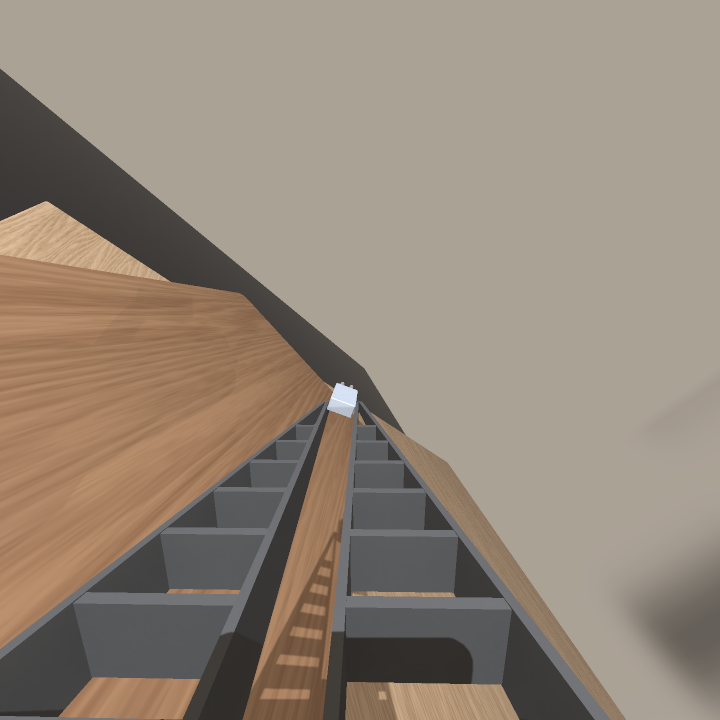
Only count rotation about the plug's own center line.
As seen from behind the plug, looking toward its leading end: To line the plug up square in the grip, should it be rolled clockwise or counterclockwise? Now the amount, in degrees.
Counterclockwise, 20 deg
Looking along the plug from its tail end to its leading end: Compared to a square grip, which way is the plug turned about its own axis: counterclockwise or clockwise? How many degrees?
Clockwise, 20 deg
